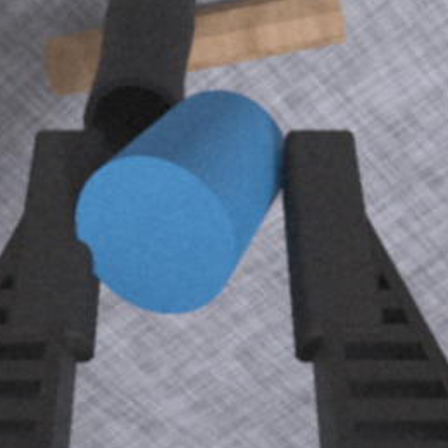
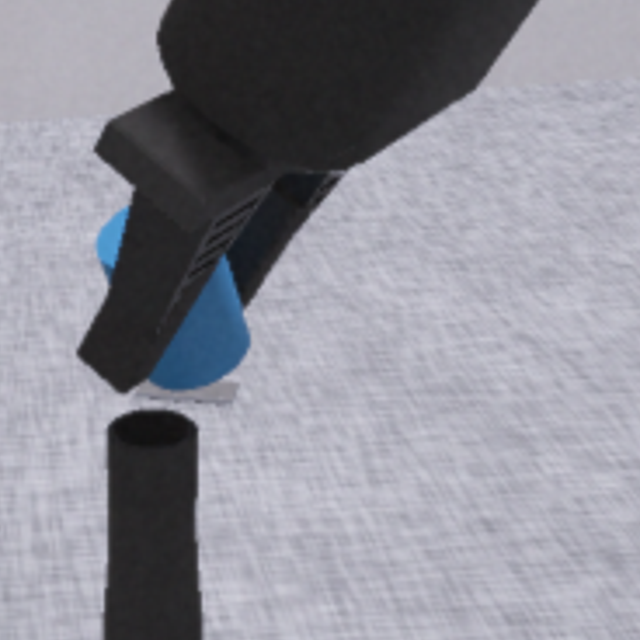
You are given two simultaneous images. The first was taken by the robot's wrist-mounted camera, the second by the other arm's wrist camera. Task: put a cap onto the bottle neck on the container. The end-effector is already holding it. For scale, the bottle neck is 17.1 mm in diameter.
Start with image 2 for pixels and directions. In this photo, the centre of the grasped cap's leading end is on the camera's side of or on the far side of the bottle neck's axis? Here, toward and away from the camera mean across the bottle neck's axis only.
far side

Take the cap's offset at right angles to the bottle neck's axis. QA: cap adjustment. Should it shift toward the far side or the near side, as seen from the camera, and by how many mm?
Near side, 12.5 mm

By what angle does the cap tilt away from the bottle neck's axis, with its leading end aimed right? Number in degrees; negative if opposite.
16

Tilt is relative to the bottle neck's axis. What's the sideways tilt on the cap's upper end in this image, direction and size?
Left, 16°

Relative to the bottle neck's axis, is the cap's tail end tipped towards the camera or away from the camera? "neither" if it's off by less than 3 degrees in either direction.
towards

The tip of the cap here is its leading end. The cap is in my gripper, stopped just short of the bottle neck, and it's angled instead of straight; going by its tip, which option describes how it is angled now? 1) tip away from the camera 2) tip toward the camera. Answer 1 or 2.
1
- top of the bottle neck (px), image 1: (133, 123)
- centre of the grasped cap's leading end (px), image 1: (223, 153)
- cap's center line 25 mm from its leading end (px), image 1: (162, 224)
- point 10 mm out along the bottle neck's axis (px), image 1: (128, 153)
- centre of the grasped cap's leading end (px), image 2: (196, 353)
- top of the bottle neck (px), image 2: (152, 428)
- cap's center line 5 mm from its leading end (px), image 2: (188, 332)
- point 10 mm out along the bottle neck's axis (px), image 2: (152, 379)
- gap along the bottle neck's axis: 9.3 mm
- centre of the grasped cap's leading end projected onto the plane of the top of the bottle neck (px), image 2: (195, 397)
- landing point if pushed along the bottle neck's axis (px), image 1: (221, 125)

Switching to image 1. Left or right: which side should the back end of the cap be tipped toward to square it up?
Right

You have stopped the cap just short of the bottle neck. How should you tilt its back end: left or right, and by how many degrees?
Right, 20°
